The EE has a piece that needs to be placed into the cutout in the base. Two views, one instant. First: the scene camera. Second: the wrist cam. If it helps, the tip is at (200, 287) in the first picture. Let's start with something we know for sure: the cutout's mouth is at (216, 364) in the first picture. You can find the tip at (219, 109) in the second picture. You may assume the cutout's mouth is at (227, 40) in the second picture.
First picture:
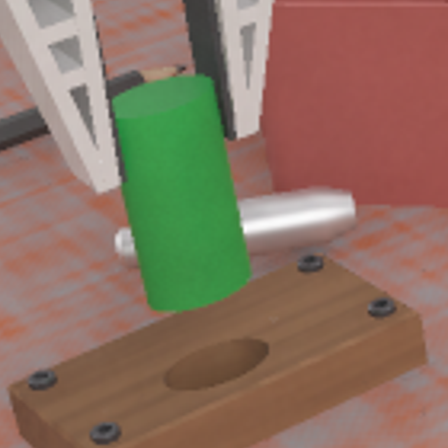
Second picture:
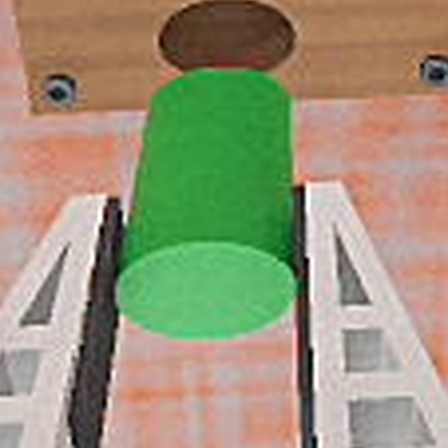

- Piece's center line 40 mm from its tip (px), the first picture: (158, 97)

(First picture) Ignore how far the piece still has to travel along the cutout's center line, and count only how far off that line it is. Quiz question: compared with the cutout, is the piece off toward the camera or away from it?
Toward it

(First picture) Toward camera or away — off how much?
1.9 mm toward the camera.
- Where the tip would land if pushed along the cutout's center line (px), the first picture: (218, 368)
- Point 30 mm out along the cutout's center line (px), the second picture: (220, 143)
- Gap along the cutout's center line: 18.3 mm
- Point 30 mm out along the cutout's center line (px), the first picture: (187, 229)
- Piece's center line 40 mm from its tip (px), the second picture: (205, 290)
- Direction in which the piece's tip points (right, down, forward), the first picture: [0.10, 0.86, 0.50]
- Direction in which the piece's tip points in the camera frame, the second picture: [-0.06, -0.42, 0.91]
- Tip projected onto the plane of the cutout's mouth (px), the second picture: (223, 49)

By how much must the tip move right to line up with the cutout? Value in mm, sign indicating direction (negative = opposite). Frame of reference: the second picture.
+0.5
